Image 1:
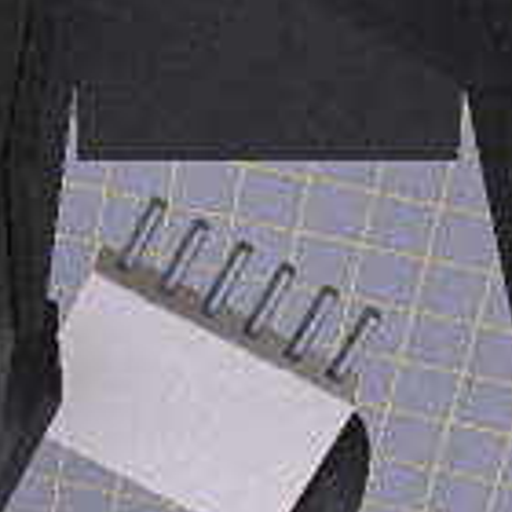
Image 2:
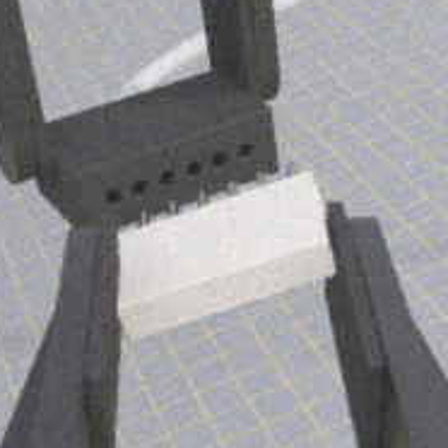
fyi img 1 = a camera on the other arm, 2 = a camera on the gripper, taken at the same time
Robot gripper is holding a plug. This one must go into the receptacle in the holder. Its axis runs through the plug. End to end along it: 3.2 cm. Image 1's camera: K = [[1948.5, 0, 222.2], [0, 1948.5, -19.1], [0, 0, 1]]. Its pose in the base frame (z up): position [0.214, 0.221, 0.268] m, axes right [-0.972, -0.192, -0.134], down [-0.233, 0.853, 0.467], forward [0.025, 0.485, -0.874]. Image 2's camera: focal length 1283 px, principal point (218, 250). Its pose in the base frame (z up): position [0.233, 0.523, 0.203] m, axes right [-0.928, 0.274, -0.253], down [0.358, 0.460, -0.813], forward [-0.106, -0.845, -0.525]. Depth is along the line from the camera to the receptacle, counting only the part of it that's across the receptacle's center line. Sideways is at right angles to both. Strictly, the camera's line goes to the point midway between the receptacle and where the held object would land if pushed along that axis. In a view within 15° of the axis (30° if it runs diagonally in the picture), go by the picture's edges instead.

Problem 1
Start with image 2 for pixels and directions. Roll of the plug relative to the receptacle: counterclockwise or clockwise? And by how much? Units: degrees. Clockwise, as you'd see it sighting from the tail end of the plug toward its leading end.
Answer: counterclockwise, 12.0°

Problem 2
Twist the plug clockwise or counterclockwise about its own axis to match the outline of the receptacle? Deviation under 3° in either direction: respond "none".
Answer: clockwise

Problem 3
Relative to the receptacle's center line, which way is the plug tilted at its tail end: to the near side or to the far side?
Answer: near side

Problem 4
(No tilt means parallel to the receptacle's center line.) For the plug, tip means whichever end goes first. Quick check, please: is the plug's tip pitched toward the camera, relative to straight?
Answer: No

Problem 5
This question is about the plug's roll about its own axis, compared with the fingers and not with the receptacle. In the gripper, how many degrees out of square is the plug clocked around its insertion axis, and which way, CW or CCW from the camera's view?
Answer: 18.3° CCW

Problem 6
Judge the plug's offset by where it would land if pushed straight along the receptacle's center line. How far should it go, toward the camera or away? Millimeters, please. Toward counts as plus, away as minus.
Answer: -1.9 mm
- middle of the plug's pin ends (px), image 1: (266, 257)
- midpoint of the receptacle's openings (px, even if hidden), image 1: (266, 129)
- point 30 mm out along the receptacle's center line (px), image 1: (263, 357)
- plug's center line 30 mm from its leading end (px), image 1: (151, 457)
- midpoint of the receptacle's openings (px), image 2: (181, 174)
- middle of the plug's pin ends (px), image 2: (217, 192)
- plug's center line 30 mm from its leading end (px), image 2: (225, 285)
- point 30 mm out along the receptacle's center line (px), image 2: (264, 242)
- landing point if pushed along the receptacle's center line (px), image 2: (179, 161)
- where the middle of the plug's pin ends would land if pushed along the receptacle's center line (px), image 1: (268, 142)

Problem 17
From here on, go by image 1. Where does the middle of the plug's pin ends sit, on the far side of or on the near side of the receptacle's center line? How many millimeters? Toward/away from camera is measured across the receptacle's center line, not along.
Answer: near side, 2.4 mm

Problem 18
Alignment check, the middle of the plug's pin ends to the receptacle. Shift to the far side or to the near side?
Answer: far side
